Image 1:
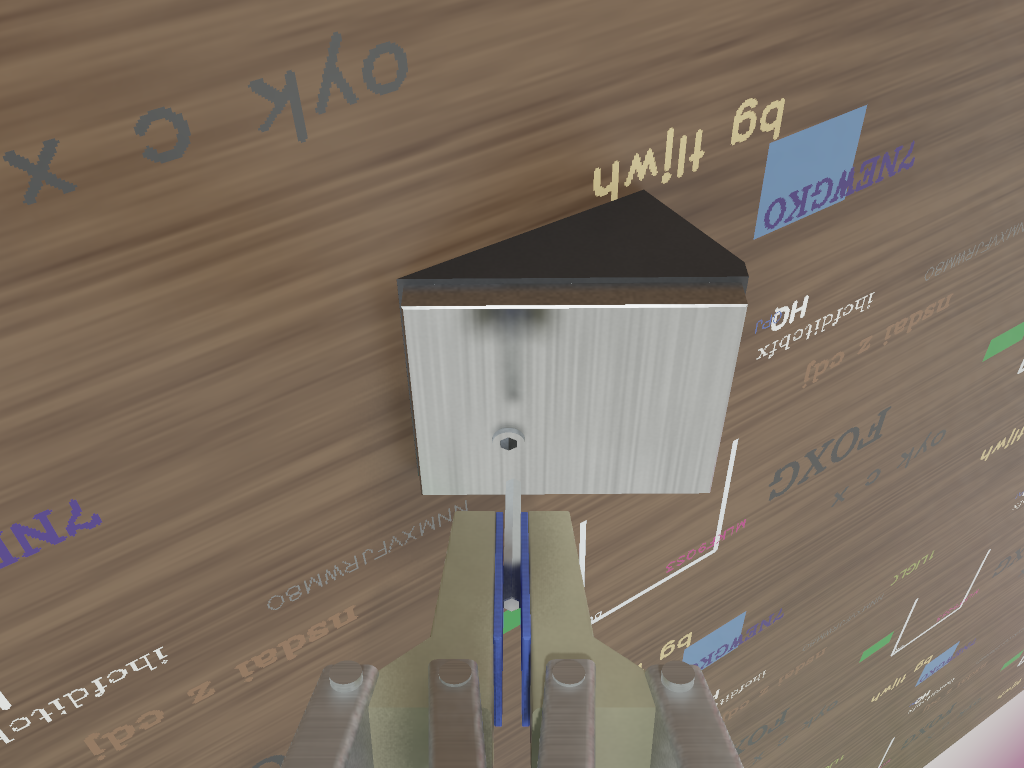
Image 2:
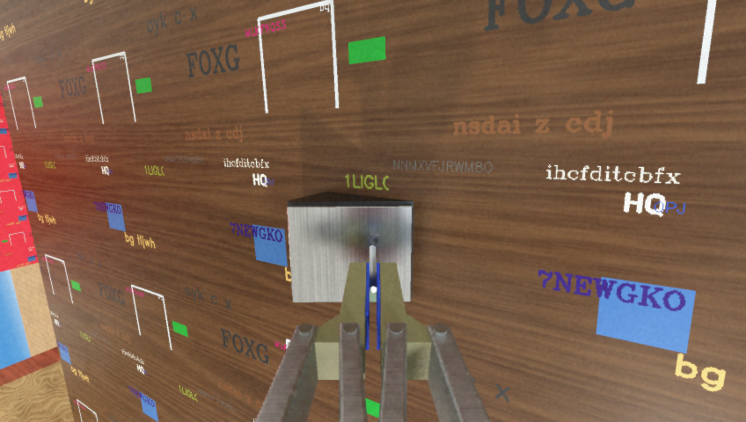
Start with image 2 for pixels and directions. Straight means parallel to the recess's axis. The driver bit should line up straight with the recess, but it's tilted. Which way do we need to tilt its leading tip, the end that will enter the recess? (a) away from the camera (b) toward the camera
a
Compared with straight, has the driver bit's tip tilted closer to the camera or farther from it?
Closer to the camera.
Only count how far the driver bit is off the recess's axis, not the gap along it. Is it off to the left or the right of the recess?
left
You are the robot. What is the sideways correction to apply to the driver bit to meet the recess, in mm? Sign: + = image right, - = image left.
+1.0 mm
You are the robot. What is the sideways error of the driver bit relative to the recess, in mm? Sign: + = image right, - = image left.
-1.0 mm
